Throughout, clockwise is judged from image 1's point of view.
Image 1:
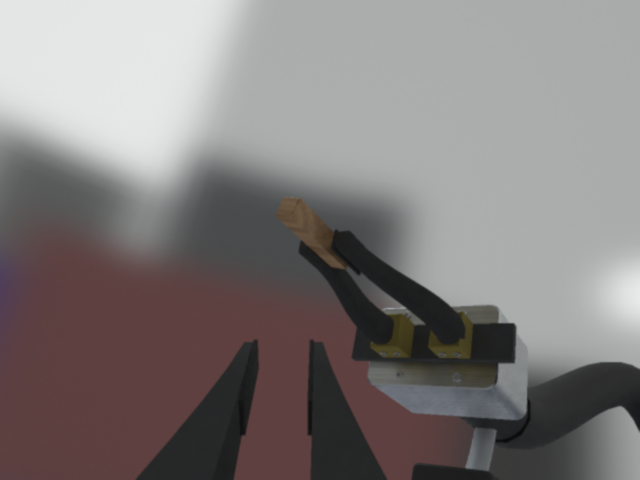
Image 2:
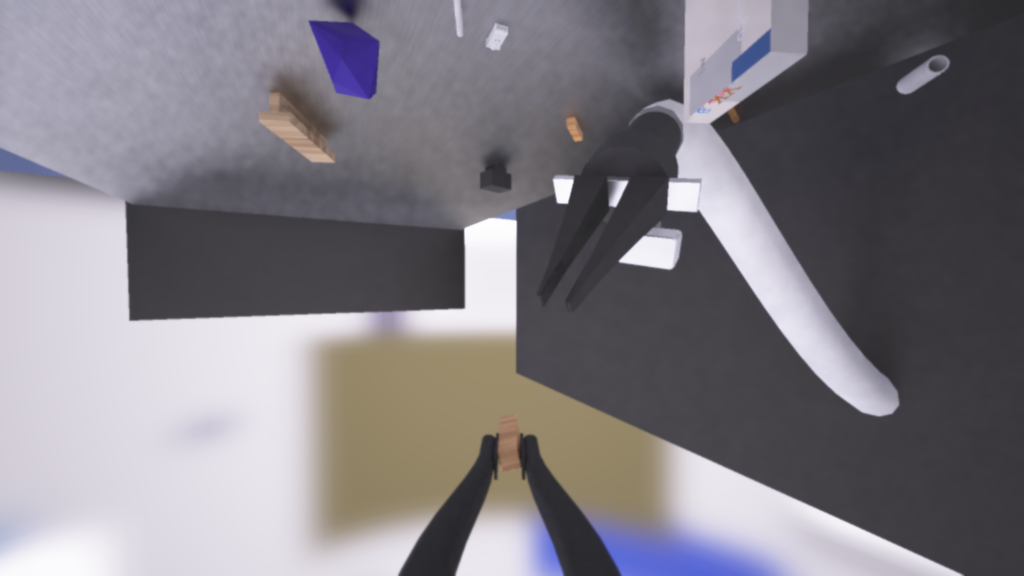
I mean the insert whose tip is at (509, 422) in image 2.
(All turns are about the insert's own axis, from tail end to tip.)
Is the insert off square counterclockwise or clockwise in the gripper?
Clockwise
